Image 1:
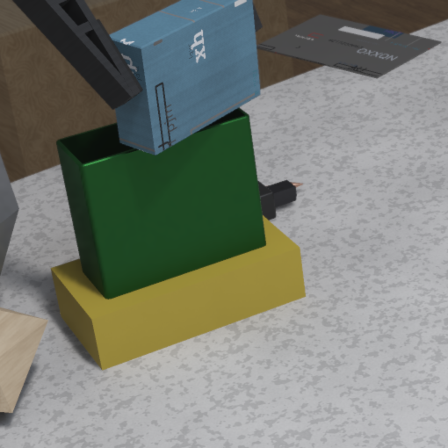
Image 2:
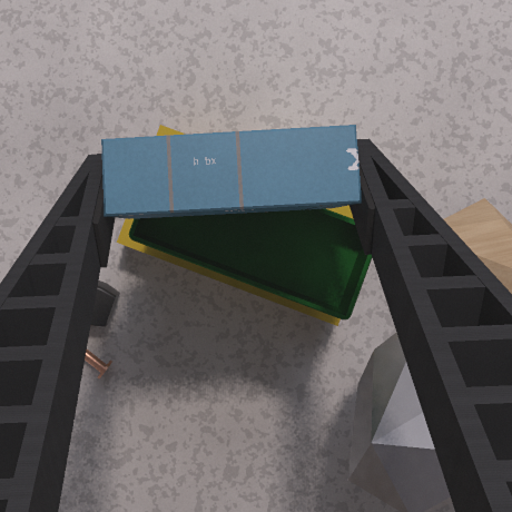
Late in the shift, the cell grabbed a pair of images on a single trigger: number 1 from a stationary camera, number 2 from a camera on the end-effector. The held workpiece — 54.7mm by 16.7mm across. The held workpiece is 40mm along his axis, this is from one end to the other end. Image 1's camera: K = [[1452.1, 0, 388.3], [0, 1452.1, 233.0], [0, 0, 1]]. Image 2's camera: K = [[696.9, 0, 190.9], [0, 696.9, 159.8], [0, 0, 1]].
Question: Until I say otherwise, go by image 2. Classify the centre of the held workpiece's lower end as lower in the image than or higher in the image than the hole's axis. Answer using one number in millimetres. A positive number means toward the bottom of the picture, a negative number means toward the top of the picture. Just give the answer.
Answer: -14
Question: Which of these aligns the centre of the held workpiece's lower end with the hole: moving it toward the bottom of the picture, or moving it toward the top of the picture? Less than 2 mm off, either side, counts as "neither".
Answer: Down
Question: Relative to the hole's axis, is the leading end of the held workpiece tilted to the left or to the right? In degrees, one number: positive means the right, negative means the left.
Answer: -0.3
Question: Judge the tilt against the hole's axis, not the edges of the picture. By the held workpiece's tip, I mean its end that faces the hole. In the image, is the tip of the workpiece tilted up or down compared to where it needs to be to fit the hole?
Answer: down
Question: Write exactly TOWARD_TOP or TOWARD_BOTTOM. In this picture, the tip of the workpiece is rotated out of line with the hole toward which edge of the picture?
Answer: TOWARD_BOTTOM
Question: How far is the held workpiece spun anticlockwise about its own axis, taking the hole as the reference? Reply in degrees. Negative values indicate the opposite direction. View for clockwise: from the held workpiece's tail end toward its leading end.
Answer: 23.4
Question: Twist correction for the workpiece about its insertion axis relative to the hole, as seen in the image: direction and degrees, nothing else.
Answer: clockwise 23.4°
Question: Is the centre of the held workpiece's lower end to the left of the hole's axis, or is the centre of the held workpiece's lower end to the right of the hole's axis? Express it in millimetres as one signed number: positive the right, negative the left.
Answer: -7
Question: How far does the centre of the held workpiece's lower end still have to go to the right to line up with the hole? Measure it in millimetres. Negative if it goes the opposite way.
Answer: 7
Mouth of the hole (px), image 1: [153, 127]
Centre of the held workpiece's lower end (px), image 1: [192, 119]
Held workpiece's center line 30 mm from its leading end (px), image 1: [183, 40]
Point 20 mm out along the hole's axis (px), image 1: [144, 75]
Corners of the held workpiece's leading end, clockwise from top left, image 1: [122, 143], [226, 85], [258, 95], [155, 155]
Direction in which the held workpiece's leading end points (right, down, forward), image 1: [0.03, 0.85, 0.52]
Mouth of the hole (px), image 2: [253, 234]
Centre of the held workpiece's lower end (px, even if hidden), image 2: [228, 182]
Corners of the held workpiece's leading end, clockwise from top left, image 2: [128, 159], [326, 148], [330, 206], [131, 217]
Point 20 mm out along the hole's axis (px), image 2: [256, 239]
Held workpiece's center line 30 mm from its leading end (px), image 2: [229, 174]
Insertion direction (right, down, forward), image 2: [0.05, 0.04, 1.00]
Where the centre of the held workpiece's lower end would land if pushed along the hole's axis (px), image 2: [228, 182]
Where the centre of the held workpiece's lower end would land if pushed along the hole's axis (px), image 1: [194, 129]
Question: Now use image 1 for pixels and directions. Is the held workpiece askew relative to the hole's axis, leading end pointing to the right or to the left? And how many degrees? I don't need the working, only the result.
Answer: Left, 1.9°
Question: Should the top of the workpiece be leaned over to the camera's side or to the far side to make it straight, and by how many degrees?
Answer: To the far side, 2.8 degrees.
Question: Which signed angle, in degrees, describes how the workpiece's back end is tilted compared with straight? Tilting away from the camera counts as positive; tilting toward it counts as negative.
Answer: -2.8°
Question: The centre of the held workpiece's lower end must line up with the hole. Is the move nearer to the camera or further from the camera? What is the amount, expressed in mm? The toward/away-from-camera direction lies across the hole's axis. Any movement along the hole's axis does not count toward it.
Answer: Further, 7 mm
